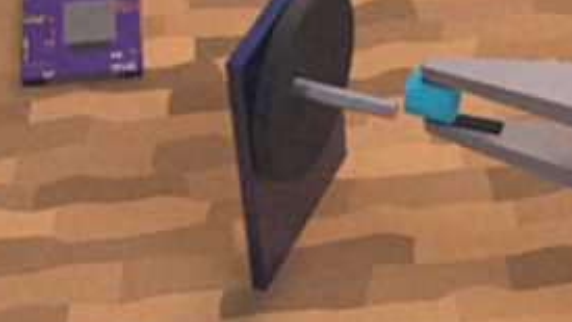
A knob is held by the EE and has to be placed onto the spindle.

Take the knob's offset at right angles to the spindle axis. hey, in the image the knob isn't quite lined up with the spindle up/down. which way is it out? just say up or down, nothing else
up
